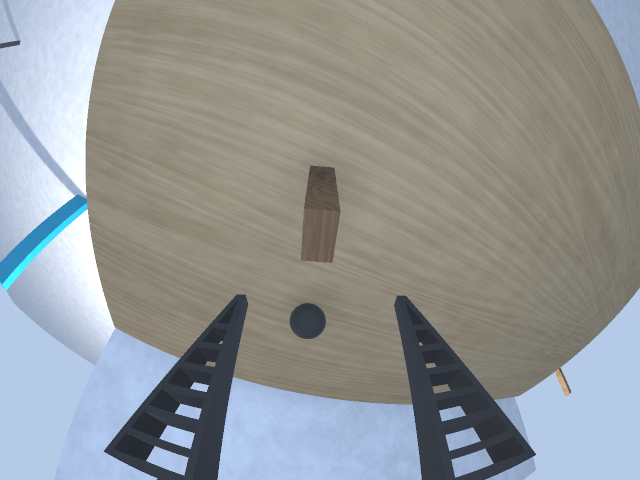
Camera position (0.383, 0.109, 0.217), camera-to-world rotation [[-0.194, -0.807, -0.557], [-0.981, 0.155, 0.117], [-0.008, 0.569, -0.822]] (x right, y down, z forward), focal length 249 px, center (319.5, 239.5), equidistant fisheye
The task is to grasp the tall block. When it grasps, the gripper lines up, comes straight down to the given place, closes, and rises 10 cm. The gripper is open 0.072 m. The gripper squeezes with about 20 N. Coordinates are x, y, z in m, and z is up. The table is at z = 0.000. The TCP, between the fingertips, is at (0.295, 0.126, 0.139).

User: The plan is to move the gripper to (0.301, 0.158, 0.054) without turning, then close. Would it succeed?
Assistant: No.

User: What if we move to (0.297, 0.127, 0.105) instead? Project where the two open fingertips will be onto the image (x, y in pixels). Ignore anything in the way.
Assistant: (258, 254) and (382, 255)

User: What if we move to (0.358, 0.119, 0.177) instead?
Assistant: (142, 231) and (464, 233)
